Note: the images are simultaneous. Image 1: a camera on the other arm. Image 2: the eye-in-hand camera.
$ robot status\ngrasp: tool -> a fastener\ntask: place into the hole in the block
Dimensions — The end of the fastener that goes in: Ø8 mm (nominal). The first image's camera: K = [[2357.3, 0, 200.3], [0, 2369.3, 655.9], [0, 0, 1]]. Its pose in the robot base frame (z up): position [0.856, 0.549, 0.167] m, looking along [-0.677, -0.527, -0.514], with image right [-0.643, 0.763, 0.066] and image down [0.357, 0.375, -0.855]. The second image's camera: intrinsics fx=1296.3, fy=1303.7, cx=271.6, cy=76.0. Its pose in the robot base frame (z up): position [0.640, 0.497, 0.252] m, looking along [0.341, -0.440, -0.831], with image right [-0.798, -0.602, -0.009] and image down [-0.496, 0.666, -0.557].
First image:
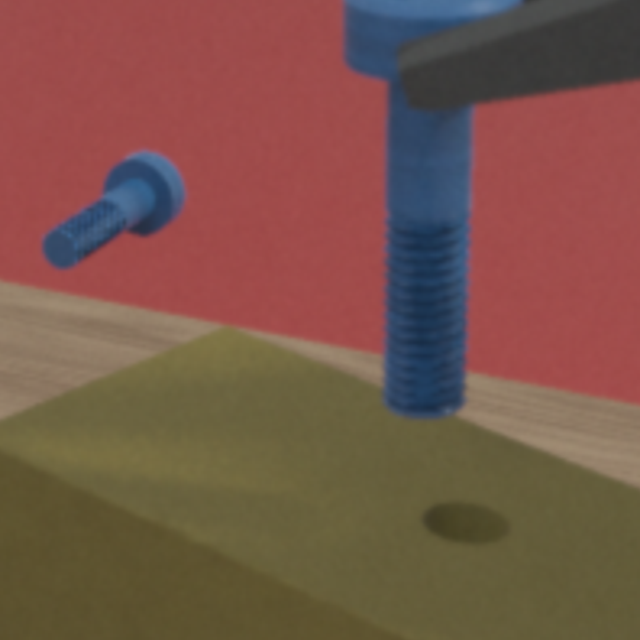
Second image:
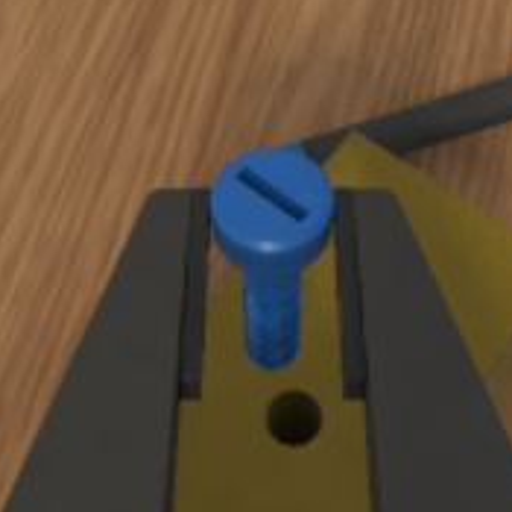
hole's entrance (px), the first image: (466, 523)
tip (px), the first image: (424, 403)
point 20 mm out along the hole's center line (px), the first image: (492, 332)
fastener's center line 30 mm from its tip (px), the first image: (430, 85)
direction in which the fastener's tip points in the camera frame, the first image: [0.03, 0.86, 0.50]
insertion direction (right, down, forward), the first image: [-0.07, 0.86, 0.51]
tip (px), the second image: (272, 346)
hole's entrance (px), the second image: (293, 417)
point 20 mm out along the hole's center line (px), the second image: (294, 368)
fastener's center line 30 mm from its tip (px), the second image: (272, 233)
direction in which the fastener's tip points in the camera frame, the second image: [0.00, 0.63, 0.77]
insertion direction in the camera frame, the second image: [0.01, 0.56, 0.83]
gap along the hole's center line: 13.7 mm
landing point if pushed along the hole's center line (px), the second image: (272, 381)
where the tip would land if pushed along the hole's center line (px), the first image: (407, 533)
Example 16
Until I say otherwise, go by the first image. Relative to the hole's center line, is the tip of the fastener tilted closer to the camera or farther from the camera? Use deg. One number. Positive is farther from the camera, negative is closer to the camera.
0.0
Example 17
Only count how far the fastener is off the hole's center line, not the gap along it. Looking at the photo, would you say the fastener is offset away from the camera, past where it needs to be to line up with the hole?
No
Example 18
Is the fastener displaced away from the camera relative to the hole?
No
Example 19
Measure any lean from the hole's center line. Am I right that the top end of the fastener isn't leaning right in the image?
Yes
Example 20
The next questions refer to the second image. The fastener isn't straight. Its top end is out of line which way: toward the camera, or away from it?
away
